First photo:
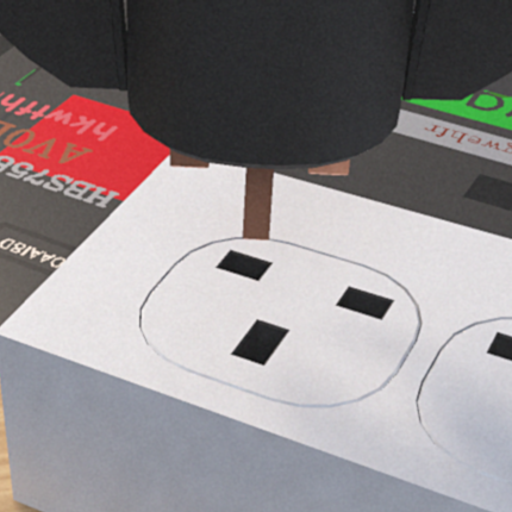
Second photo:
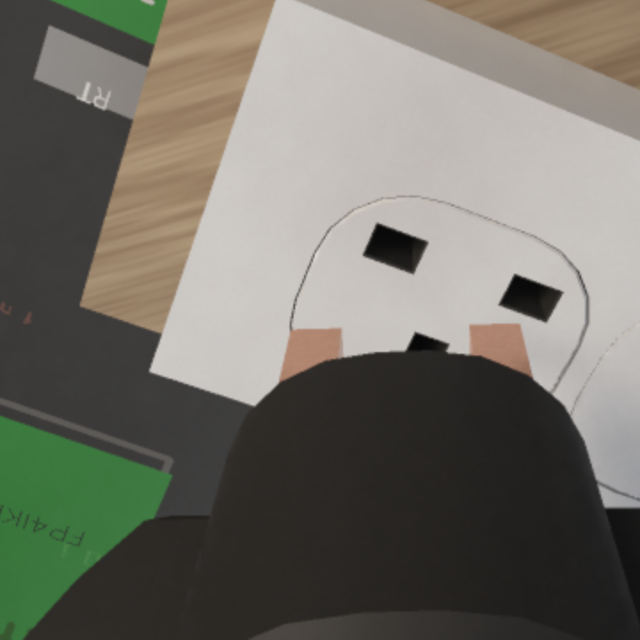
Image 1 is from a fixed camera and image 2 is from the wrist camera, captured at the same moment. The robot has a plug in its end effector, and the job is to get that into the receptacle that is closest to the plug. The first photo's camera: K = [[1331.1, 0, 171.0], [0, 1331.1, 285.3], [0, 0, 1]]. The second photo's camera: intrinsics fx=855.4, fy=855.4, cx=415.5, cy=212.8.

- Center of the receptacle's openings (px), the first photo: (280, 315)
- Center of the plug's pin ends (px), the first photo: (257, 199)
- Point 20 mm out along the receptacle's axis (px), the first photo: (286, 214)
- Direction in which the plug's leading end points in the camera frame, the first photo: [-0.01, 0.79, 0.61]
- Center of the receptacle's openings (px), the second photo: (439, 324)
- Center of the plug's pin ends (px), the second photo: (407, 401)
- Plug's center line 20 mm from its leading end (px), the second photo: (408, 512)
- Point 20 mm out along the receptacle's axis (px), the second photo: (442, 405)
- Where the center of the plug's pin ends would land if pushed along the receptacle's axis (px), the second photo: (409, 314)
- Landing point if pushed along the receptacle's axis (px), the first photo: (252, 307)
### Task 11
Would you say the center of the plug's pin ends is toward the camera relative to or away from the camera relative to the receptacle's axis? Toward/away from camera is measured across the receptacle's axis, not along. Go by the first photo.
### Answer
Away
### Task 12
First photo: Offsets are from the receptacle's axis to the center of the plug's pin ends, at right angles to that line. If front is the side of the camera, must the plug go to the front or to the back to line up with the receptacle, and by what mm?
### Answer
To the front, 1.8 mm.
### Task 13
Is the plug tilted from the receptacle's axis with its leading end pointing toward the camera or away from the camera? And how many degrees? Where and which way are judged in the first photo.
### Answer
0.8° toward
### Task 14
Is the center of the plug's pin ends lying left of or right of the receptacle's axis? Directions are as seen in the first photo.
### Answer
Left
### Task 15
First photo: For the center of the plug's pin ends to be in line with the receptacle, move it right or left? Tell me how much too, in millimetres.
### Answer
4.5 mm right
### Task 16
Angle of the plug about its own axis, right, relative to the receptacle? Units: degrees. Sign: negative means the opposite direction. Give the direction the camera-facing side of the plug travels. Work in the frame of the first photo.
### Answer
23.8
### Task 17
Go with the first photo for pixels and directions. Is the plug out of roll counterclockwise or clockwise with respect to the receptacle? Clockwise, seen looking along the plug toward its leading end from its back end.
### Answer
Counterclockwise
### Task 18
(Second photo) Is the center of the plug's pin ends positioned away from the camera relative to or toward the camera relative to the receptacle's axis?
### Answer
Toward
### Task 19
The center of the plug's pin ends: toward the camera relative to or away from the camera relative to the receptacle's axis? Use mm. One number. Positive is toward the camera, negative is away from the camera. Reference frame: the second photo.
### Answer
1.8
